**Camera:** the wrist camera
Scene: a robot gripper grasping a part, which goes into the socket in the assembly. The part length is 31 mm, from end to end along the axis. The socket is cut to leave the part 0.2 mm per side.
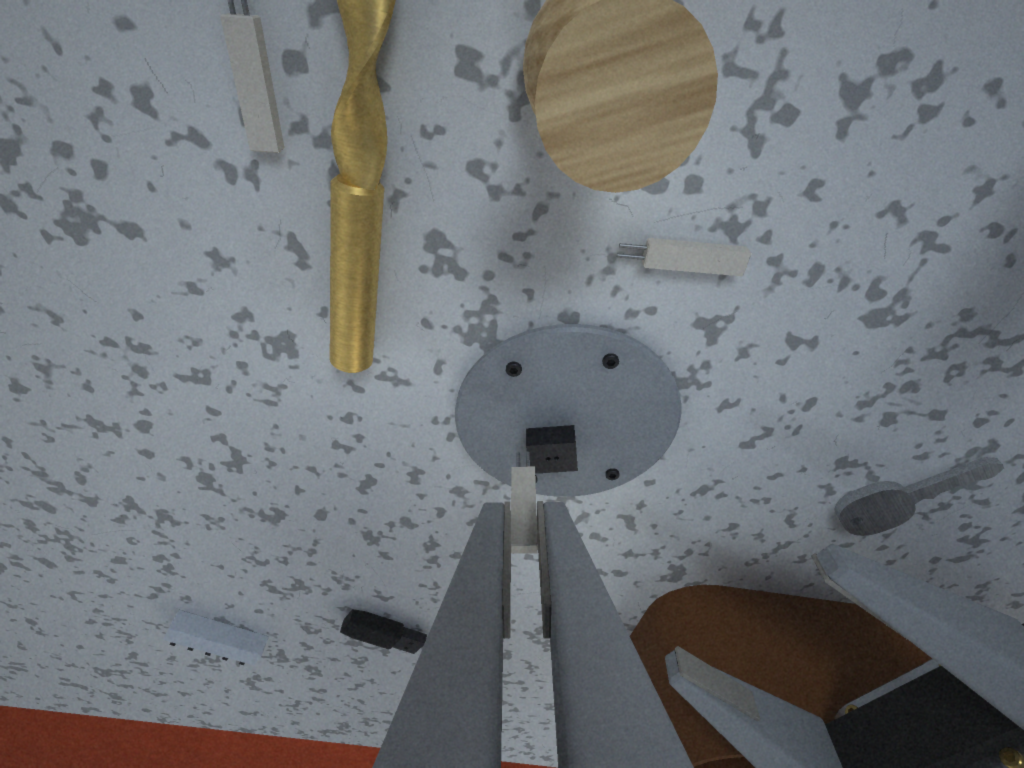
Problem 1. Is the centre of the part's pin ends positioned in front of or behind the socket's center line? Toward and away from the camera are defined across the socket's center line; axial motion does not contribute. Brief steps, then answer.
Tip at (523, 453), socket at (552, 458)
Gap along the axis ≈ 8.2 mm
Pushed straight in, it lands at (523, 432)
Its miss has a component of 26.7 px toward the viewer
Scale that way ≈ 2.48 px/mm
Offset = 26.7 / 2.48 = 10.8 mm
=> In front
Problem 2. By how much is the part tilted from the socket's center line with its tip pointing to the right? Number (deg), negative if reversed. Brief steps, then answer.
Tip at (523, 453)
30 mm back along its center line: (524, 546)
If it were straight, that would be at (521, 547)
The difference has a component of 3.2 px to the right
At about 4.38 px/mm, that's 3.2 / 4.38 = 0.7 mm
Its back end leans asin(0.7 / 30) = 1° that way, so its tip points to the left
=> -1
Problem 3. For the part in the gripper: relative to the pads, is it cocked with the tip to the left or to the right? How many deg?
0 degrees
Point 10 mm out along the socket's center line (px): (553, 484)
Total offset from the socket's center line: 13.6 mm
